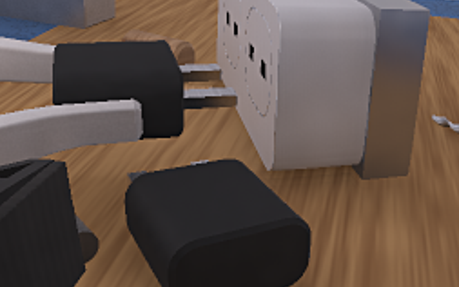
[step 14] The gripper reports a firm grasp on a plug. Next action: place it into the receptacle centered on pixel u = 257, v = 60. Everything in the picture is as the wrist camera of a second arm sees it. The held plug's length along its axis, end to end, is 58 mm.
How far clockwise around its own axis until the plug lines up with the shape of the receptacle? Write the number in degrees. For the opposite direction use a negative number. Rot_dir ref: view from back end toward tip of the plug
-3

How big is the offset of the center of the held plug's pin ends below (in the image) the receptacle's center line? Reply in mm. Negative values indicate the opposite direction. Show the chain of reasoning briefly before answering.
Tip at (227, 83), receptacle at (257, 60)
Gap along the axis ≈ 15.7 mm
Pushed straight in, it lands at (272, 82)
Its miss has a component of 22.6 px toward the bottom of the picture
Scale that way ≈ 2.75 px/mm
Offset = 22.6 / 2.75 = 8.2 mm
Final answer: 8.2

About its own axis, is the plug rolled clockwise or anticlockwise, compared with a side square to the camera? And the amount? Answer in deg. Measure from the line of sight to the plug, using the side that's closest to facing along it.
23° clockwise

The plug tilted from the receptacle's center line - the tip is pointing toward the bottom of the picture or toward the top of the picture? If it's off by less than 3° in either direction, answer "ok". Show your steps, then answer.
Tip at (227, 83)
50 mm back along its center line: (79, 90)
If it were straight, that would be at (80, 87)
The difference has a component of 2.7 px toward the bottom of the picture
At about 3.1 px/mm, that's 2.7 / 3.1 = 0.9 mm
Its back end leans asin(0.9 / 50) = 1° that way, so its tip points toward the top of the picture
Final answer: ok

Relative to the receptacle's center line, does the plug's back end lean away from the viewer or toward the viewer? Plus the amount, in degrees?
5° toward

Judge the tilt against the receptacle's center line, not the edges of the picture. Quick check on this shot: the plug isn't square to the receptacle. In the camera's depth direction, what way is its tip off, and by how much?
Away from the camera, 5°
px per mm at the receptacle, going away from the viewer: 0.6
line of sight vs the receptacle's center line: 78°
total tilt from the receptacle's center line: 5°
